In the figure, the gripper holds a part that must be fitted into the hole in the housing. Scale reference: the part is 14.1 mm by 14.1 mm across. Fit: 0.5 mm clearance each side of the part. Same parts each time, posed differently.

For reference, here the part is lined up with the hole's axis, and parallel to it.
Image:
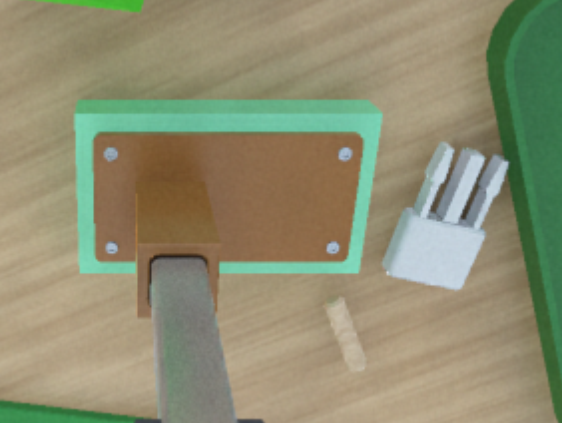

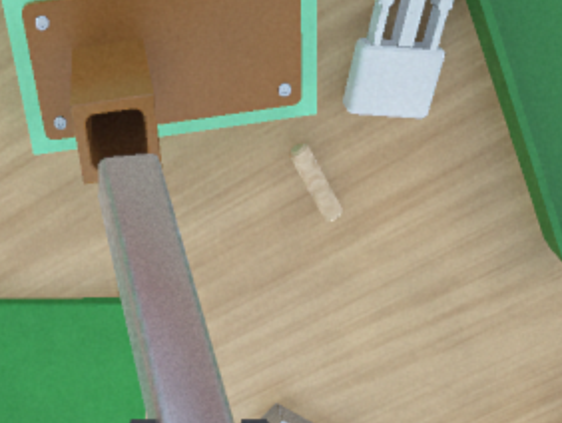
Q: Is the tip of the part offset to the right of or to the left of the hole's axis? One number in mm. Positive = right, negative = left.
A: +1.6
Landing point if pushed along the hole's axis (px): (124, 140)
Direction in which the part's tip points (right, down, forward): [-0.17, -0.82, 0.54]

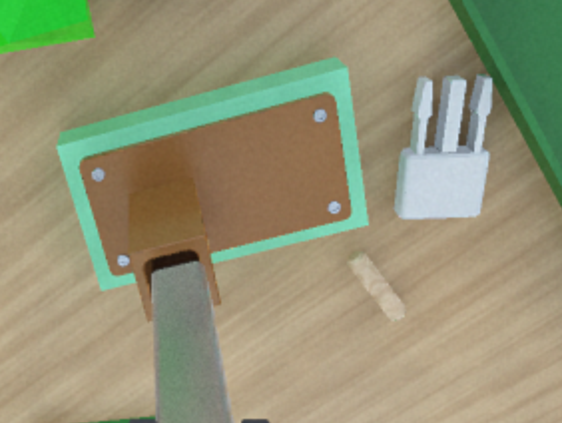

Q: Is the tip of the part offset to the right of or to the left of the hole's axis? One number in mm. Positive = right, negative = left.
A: +1.3

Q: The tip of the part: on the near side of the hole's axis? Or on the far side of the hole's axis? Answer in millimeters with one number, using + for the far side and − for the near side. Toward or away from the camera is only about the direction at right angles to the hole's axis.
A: -1.5
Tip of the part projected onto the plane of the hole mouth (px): (179, 274)
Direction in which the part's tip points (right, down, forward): [0.01, -0.49, 0.87]
